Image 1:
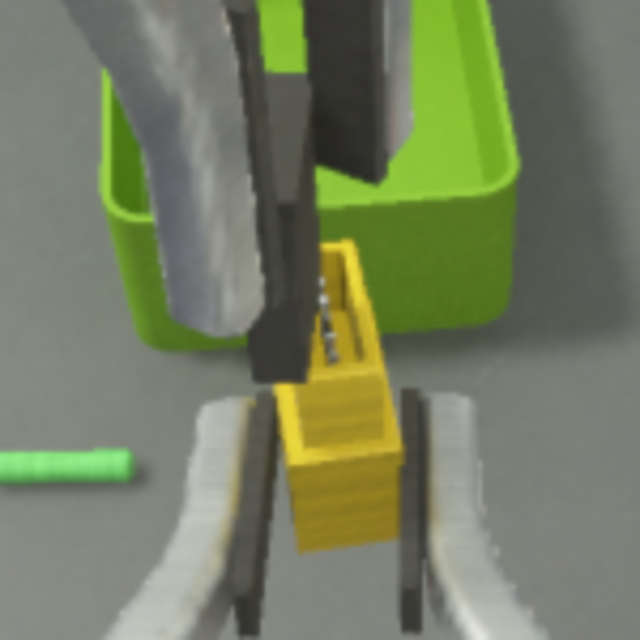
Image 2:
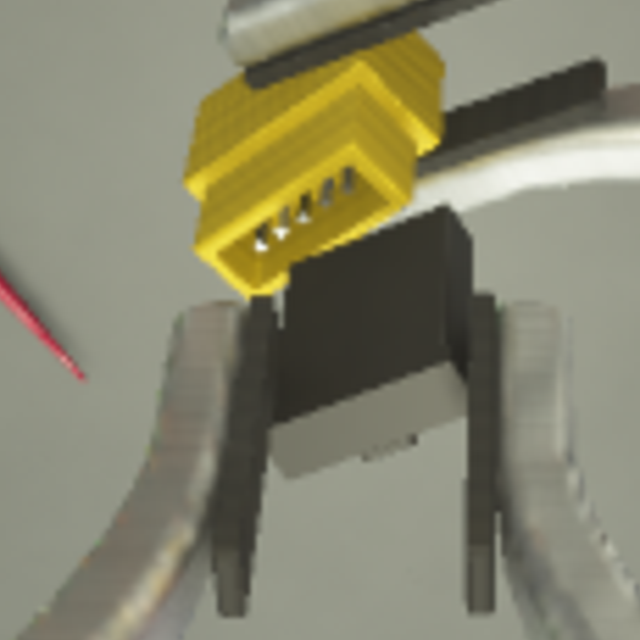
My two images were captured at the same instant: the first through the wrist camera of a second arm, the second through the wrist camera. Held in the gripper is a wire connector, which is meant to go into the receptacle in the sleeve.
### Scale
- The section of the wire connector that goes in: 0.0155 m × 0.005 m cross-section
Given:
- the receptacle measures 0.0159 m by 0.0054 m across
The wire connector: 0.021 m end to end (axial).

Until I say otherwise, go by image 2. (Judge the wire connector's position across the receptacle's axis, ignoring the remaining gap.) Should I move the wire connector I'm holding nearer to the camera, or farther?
I should move it farther.
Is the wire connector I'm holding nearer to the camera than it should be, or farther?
It's nearer than it should be.
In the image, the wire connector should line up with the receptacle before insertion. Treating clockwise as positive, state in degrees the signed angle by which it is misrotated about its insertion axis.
+12°
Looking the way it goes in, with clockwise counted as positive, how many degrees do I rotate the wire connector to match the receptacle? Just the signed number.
-12
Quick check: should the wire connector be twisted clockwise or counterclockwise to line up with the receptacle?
counterclockwise
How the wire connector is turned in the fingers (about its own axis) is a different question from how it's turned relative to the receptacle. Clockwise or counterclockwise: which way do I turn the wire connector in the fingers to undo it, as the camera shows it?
clockwise
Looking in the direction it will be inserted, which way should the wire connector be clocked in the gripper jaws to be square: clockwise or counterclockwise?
Clockwise
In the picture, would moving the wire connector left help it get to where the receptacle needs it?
Yes
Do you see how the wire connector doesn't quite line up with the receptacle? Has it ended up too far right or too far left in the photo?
It's ended up too far right.
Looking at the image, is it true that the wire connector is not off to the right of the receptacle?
No
